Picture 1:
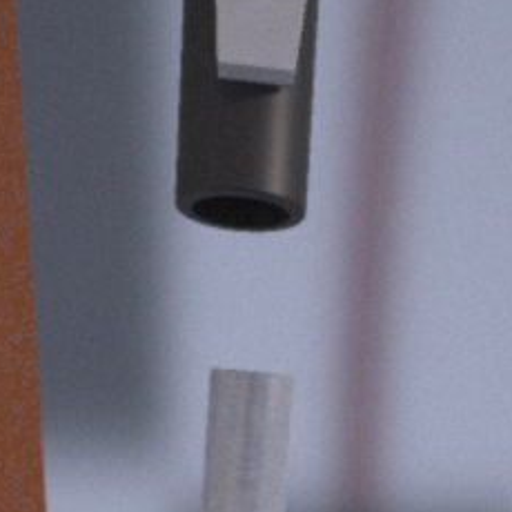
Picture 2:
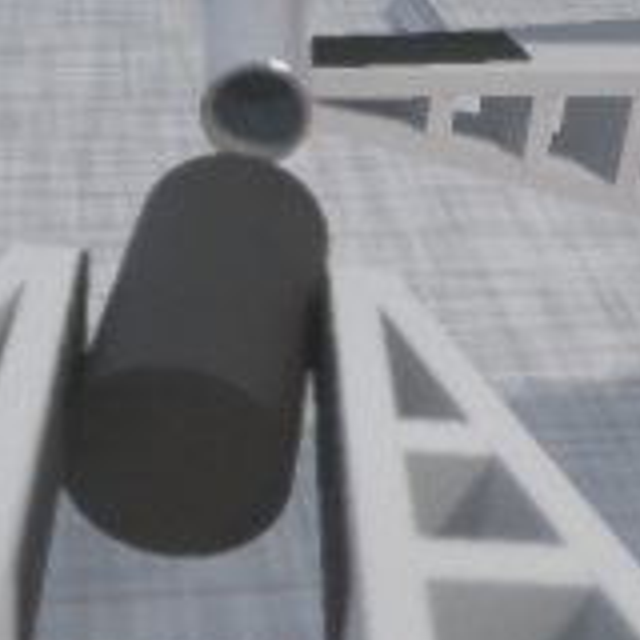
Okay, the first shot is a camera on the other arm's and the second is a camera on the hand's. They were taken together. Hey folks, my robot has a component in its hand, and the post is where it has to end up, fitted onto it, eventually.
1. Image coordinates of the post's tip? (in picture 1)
(253, 372)

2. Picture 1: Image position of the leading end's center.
(240, 212)

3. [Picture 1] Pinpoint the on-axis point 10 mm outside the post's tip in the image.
(259, 289)

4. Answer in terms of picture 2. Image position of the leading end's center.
(234, 237)

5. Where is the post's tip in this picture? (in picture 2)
(257, 114)

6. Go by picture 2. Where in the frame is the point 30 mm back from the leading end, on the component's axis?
(176, 454)

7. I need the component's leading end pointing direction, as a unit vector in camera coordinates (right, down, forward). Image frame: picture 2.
[0.08, -0.52, 0.85]

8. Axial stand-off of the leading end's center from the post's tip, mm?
19 mm

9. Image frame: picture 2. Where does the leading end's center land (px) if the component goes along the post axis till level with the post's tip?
(237, 142)

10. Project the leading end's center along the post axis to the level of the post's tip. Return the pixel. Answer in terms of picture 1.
(229, 370)

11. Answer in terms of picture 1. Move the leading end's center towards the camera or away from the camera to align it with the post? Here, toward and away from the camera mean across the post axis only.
Towards

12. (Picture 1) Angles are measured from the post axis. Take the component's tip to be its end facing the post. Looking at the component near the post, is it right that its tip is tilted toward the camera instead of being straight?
Yes

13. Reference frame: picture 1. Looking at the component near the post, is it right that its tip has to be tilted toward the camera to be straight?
No

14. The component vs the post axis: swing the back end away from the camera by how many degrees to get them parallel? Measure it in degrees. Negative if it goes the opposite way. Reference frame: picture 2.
-1
